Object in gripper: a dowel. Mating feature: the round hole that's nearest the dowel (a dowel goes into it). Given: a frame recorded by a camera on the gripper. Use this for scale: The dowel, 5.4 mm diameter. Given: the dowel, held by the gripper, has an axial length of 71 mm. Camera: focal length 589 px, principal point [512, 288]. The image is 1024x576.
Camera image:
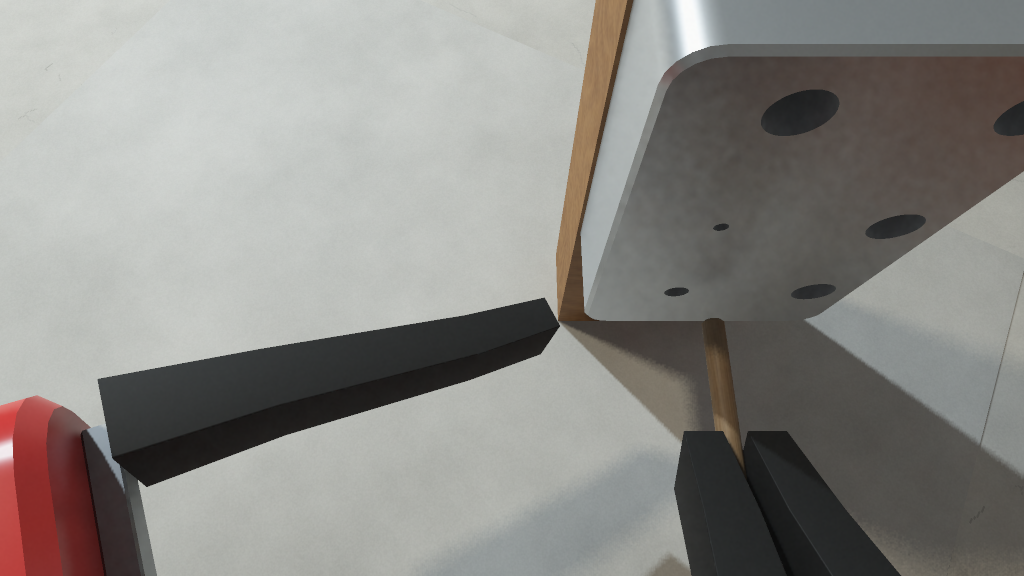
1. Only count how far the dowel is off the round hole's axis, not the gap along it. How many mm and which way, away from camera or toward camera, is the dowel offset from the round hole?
5.5 mm away from the camera.
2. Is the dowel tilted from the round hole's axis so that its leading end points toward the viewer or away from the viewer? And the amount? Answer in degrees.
0 deg
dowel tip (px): [712, 320]
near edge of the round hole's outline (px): [675, 287]
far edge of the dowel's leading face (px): [712, 322]
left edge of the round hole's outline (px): [664, 293]
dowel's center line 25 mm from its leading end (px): [726, 421]
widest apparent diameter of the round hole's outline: 25 px
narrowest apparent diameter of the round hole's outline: 9 px
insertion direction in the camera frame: [0.00, -0.93, 0.38]
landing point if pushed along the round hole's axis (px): [709, 296]
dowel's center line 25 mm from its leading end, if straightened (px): [726, 421]
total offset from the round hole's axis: 9.4 mm
